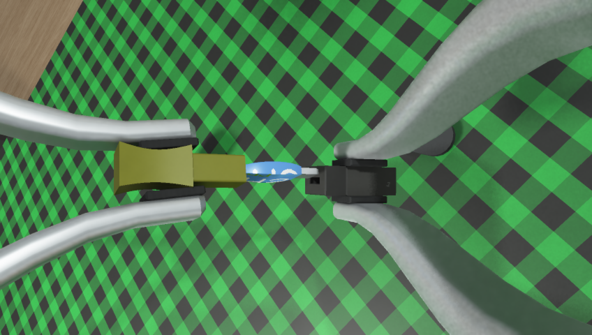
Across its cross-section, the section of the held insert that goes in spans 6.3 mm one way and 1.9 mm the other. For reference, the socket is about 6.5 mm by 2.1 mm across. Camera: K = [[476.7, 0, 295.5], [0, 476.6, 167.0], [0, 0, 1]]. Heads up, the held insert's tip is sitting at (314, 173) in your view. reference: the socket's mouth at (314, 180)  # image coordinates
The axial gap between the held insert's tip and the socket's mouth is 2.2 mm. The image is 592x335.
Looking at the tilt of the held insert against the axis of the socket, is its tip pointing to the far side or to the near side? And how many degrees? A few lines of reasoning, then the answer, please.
If it were straight, the held insert would be seen about 61° from end-on
It's seen about 61° from end-on
Its tail end leans 61 - 61 = 0°
So: 0°
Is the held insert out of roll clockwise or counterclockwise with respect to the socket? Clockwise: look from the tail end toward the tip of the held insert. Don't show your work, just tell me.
counterclockwise
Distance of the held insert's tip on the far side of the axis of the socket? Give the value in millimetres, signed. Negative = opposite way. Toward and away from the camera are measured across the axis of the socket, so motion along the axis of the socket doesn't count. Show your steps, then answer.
Tip at (314, 173), socket at (314, 180)
Gap along the axis ≈ 2.2 mm
Pushed straight in, it lands at (320, 173)
Its miss has a component of 6.1 px to the near side
Scale that way ≈ 1.53 px/mm
Offset = 6.1 / 1.53 = 4.0 mm
So: -4.0
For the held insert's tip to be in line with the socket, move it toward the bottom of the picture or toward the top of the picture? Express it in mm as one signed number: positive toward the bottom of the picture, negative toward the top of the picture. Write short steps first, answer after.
Tip at (314, 173), socket at (314, 180)
Gap along the axis ≈ 2.2 mm
Pushed straight in, it lands at (320, 173)
Its miss has a component of 6.9 px toward the top of the picture
Scale that way ≈ 3.14 px/mm
Offset = 6.9 / 3.14 = 2.2 mm
So: 2.2
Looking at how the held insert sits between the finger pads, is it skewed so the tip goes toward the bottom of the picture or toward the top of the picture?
down
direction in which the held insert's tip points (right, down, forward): [0.89, 0.02, 0.45]
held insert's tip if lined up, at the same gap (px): (308, 180)
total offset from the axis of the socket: 4.5 mm
